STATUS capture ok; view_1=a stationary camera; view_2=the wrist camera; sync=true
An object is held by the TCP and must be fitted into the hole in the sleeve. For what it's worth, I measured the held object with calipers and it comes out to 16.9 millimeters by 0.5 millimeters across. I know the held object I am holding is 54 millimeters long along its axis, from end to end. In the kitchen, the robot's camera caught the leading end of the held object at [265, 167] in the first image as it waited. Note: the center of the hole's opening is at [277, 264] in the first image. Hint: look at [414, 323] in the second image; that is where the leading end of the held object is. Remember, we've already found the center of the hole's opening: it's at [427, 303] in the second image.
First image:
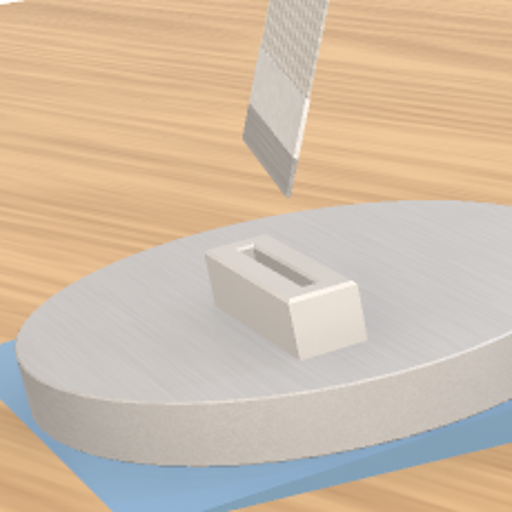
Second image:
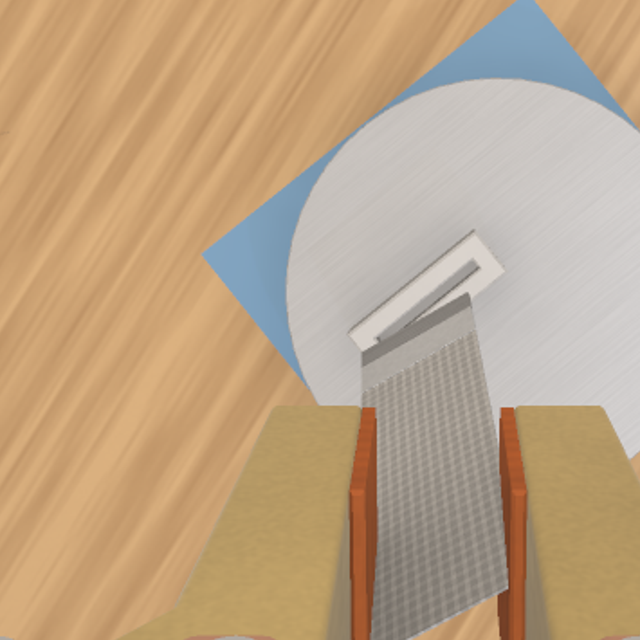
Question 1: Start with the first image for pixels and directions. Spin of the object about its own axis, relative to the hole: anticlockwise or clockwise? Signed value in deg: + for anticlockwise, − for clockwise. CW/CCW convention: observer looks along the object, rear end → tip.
-7
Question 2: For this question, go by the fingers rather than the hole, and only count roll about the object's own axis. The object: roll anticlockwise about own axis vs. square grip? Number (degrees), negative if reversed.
+31
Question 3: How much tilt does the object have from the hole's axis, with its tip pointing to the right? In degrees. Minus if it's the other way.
-22
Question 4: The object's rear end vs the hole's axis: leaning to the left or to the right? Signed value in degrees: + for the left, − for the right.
-22
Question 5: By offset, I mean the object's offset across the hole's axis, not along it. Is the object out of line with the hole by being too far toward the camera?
Yes
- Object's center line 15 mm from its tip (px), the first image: [294, 21]
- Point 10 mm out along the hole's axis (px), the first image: [258, 171]
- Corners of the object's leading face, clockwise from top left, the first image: [242, 139], [247, 140], [289, 197], [285, 196]
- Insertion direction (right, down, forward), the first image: [0.12, 0.88, 0.47]
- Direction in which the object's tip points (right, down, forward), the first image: [-0.26, 0.86, 0.45]
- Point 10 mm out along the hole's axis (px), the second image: [427, 312]
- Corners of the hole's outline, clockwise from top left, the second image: [375, 338], [472, 260], [479, 268], [382, 347]
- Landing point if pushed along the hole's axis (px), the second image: [416, 313]
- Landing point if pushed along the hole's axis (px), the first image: [285, 268]
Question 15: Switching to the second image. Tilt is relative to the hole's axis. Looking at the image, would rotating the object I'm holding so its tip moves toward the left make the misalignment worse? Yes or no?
Yes
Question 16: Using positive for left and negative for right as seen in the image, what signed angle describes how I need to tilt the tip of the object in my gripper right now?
-3°
